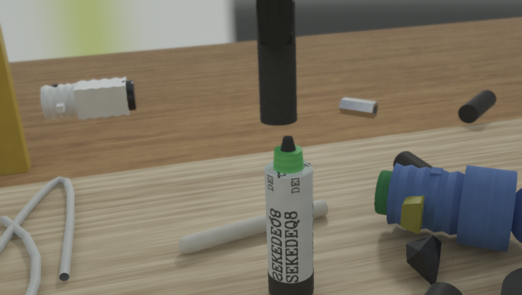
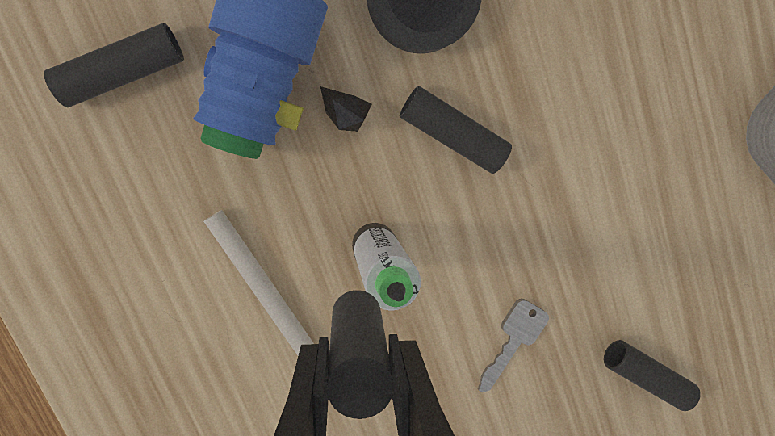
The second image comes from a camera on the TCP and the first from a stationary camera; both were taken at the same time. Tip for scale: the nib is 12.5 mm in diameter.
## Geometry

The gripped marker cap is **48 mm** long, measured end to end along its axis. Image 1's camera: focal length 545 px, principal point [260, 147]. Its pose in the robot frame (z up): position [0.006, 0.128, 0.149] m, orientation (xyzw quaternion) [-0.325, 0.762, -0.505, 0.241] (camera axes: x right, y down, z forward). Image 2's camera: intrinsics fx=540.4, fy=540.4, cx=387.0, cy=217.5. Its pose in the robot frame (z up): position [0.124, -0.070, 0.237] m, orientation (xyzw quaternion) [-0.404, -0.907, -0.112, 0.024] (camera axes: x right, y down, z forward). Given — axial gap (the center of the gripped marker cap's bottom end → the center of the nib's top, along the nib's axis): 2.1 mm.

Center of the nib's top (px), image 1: [287, 137]
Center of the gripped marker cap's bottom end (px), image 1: [278, 120]
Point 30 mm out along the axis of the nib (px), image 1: [286, 62]
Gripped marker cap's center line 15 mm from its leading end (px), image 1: [277, 85]
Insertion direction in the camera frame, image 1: [0.04, 0.93, 0.37]
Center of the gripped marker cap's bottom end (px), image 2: [356, 313]
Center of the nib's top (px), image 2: [398, 295]
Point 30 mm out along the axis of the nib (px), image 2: [416, 332]
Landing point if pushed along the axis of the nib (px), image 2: [356, 310]
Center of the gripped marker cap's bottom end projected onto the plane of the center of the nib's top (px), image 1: [278, 125]
